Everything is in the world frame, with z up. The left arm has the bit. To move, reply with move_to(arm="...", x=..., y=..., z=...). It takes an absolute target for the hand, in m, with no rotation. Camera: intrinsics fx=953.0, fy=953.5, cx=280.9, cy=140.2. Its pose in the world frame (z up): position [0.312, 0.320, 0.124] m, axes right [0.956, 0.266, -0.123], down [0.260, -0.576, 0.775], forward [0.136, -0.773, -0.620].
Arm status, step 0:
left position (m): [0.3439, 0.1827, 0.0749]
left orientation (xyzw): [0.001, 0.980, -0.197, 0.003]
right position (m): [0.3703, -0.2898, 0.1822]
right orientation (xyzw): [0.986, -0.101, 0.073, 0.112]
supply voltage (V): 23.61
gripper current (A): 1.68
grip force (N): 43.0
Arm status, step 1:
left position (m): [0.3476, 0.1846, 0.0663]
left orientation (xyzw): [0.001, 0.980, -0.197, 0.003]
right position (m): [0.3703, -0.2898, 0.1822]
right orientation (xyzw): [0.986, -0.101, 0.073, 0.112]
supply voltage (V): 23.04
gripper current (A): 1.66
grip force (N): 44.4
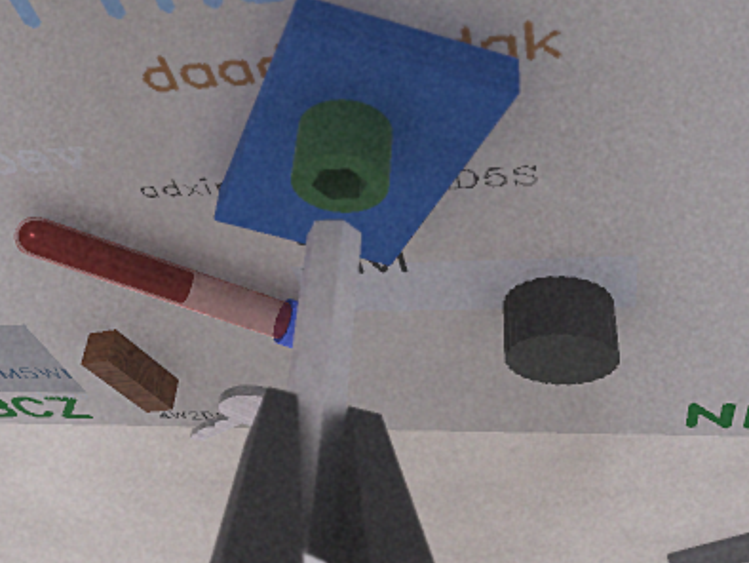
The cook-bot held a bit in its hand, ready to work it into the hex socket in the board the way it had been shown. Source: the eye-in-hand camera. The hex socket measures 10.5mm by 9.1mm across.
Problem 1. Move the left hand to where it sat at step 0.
move_to(arm="left", x=0.3439, y=0.1827, z=0.0749)
